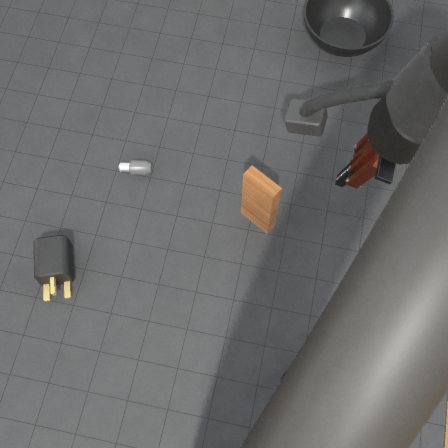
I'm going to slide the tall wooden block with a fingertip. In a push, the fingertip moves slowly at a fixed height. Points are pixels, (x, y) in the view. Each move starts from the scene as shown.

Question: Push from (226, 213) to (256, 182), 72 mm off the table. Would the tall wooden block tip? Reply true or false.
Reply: true

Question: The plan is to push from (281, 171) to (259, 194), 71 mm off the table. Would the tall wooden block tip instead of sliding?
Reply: Yes
